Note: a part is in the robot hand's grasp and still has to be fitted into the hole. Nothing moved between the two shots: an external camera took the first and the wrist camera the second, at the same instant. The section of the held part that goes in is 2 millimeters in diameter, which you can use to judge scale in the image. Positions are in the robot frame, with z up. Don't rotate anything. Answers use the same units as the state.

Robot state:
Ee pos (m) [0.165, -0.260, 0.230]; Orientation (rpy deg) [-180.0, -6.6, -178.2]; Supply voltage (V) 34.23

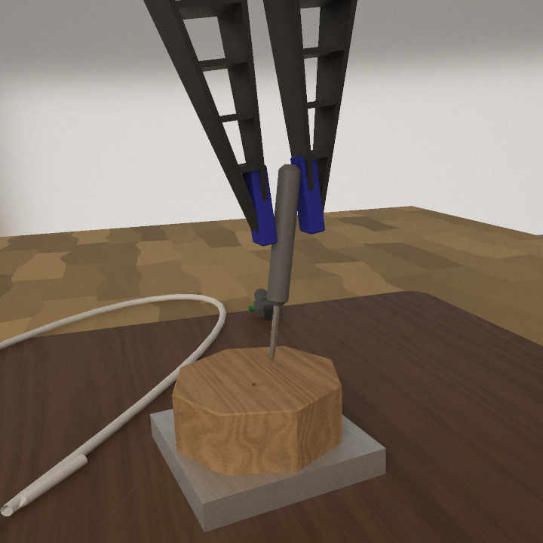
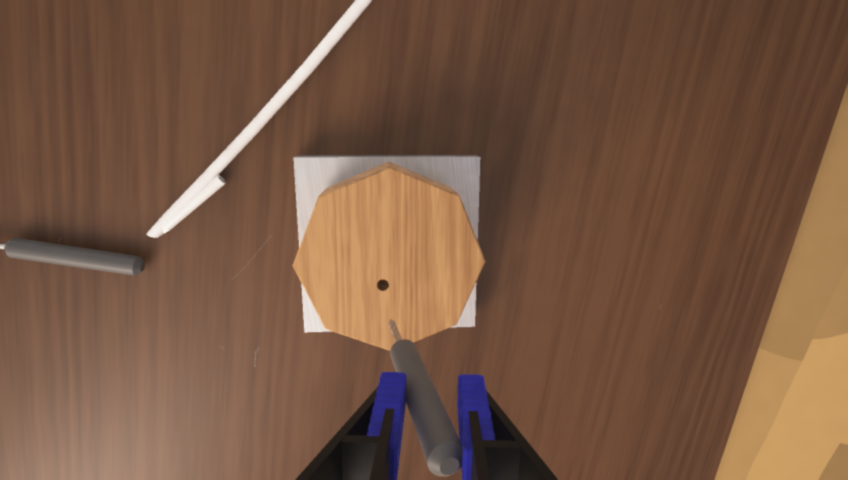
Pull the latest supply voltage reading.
34.23 V
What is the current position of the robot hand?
[0.165, -0.260, 0.230]
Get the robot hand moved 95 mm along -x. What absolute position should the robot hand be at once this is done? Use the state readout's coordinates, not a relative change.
[0.070, -0.260, 0.230]
